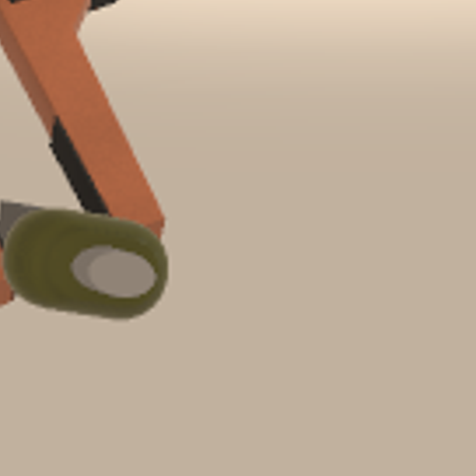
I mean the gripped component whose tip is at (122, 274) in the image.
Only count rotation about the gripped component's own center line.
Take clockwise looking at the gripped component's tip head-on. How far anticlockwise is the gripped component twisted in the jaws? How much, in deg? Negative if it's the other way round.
-29
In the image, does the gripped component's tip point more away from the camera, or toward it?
toward
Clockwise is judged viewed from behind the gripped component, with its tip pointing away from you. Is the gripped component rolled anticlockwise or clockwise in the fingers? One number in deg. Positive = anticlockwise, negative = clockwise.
+29
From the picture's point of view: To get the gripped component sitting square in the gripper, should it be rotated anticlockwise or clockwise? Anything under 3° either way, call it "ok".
anticlockwise
